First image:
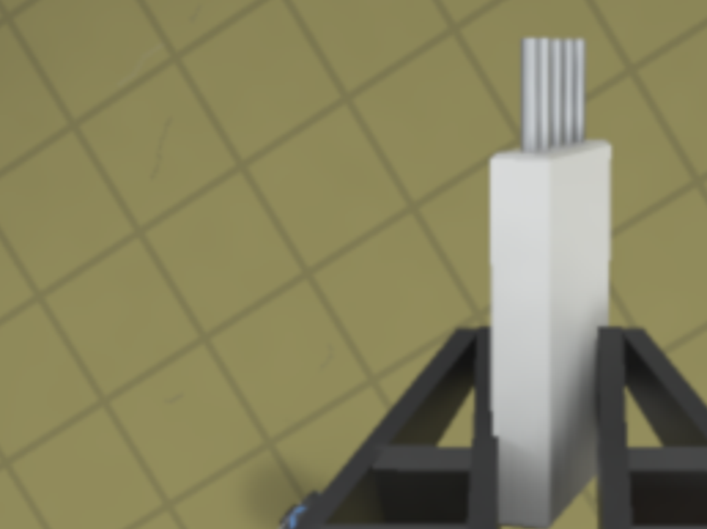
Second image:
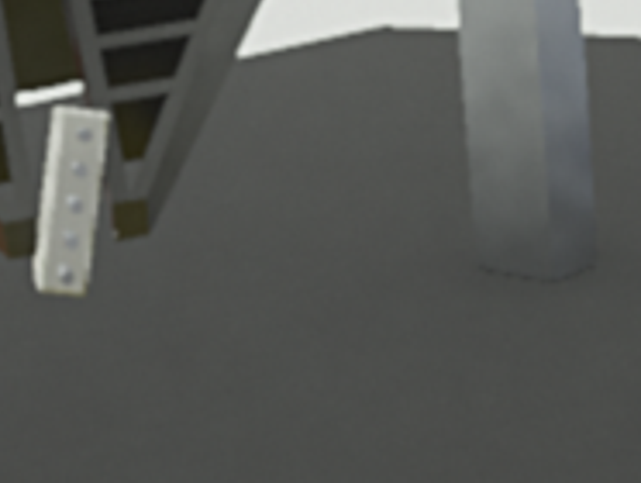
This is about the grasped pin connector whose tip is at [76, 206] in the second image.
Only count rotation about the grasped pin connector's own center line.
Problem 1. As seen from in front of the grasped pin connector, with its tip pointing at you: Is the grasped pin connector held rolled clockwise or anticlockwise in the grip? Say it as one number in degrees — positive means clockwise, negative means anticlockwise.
+17

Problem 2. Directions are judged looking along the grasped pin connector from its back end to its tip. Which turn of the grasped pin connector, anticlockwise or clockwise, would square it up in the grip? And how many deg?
Clockwise, 17°

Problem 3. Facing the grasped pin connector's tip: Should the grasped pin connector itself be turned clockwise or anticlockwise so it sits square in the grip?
Anticlockwise

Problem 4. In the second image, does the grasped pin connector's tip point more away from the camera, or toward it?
Toward
